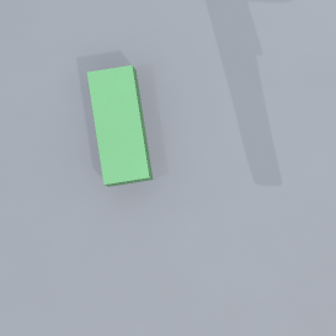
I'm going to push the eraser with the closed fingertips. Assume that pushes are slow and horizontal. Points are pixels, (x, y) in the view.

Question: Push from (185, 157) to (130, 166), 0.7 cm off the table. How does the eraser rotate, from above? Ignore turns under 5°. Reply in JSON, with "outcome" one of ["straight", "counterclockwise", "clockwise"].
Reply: {"outcome": "clockwise"}
